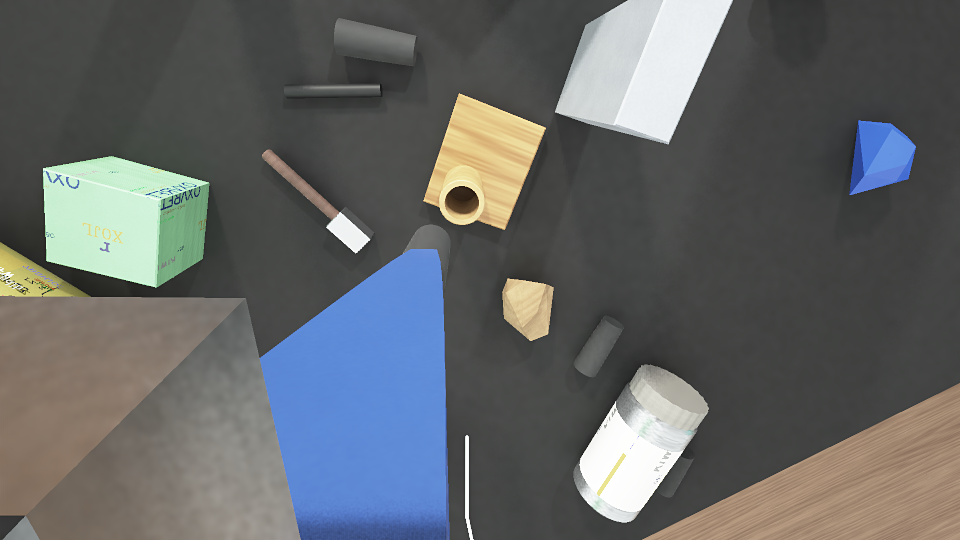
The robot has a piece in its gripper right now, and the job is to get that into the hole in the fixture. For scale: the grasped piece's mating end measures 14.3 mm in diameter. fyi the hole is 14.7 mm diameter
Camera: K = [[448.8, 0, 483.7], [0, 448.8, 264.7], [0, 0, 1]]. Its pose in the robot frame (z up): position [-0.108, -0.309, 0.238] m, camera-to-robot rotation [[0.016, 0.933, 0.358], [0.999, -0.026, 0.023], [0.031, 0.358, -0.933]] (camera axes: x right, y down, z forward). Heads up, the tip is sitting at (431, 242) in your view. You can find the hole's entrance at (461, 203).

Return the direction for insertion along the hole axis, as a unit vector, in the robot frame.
[0.00, 0.00, -1.00]
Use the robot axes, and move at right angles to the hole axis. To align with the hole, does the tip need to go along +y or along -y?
+y
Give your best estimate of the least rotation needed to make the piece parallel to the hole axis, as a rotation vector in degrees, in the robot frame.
[-2, -2, 0]
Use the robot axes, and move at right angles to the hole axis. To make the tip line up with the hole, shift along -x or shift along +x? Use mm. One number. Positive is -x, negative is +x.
3.4
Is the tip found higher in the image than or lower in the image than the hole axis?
lower
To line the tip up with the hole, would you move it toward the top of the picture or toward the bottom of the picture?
up
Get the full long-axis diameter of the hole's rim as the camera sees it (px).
35
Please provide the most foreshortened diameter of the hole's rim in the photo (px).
34
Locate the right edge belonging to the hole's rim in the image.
(479, 203)
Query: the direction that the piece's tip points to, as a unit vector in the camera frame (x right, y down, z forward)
[0.01, -0.40, 0.92]
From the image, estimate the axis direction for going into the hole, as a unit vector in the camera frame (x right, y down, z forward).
[-0.03, -0.36, 0.93]
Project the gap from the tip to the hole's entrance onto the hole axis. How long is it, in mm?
Can't tell exactly when looking along the axis: about 37 to 58 mm. A side view would settle it.
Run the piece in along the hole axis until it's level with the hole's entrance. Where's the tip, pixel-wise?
(439, 211)
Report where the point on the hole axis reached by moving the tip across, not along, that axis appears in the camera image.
(459, 232)
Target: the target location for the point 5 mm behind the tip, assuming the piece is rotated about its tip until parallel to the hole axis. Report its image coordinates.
(430, 247)
